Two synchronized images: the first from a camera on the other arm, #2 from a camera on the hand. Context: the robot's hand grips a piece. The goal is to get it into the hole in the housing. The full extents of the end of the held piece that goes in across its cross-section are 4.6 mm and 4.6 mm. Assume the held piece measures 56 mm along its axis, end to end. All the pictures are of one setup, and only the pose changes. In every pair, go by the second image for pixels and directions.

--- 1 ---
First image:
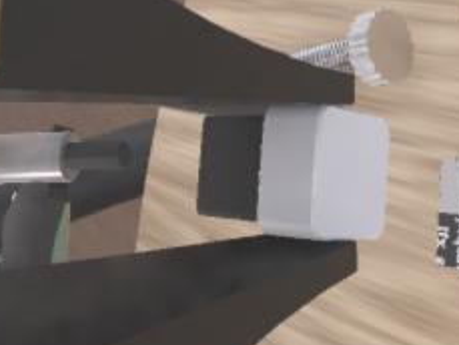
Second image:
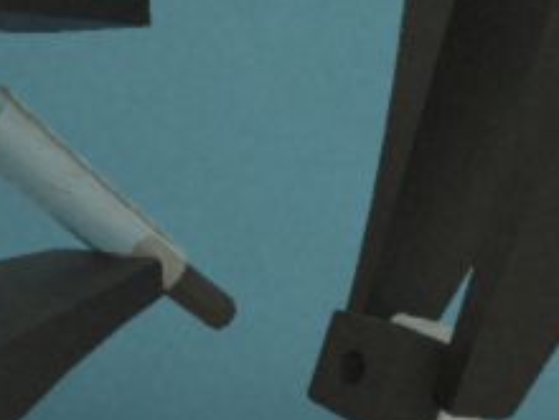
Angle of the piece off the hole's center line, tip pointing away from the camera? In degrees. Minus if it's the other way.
9
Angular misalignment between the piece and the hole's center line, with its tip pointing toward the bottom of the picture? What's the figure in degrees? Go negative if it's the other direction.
18
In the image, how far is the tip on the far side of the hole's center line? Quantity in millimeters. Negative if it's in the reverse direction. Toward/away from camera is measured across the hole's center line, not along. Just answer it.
0
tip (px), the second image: (222, 314)
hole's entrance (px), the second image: (351, 368)

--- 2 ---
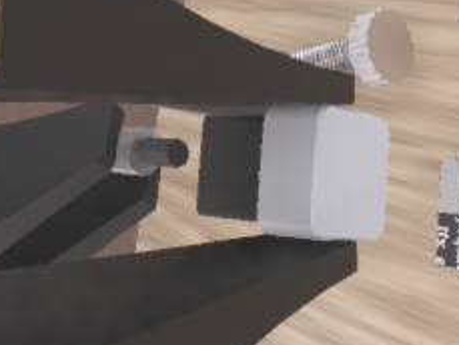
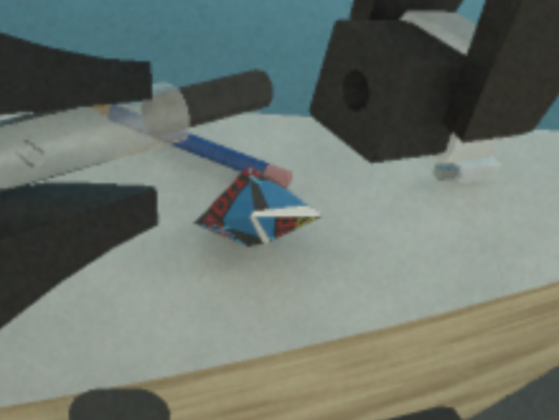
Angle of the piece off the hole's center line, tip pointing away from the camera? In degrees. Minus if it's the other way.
-7
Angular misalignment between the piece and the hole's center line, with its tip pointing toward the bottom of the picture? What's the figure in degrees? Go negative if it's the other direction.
-10
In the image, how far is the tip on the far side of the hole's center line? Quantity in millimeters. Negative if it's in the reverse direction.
2
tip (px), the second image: (263, 87)
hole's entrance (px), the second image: (354, 90)

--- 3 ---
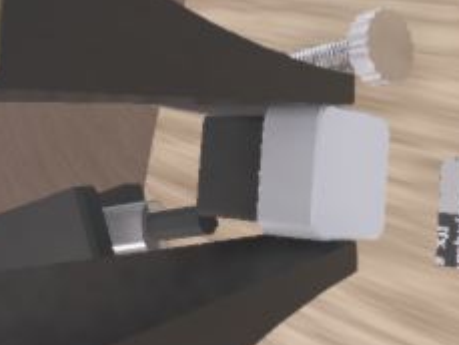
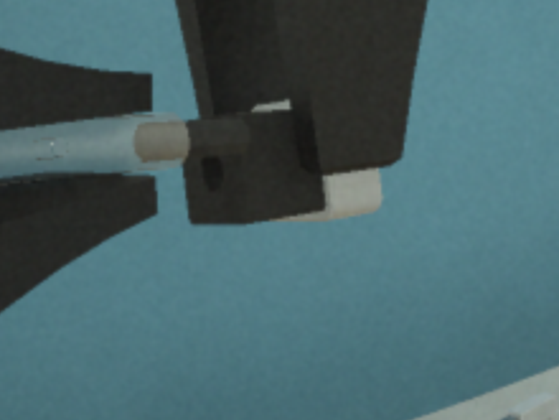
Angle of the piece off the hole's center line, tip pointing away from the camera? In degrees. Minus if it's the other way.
10
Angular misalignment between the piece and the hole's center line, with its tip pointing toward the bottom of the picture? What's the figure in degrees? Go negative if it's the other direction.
1
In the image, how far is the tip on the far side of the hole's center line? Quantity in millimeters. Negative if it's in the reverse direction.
-8
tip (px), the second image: (237, 136)
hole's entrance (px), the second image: (211, 171)

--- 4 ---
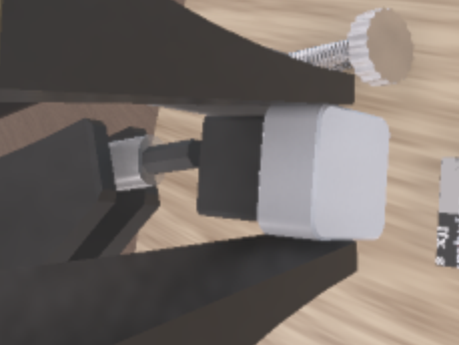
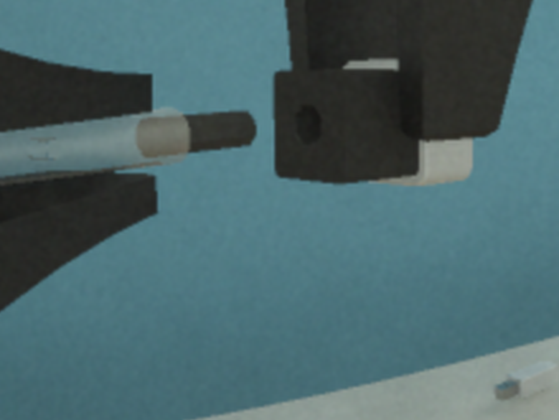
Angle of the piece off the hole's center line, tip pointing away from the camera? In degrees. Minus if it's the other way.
7
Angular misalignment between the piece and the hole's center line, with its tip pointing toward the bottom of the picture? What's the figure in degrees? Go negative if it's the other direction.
-2
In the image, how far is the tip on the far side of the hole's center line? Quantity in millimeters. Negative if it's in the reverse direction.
2
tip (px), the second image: (244, 128)
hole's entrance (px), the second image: (307, 125)
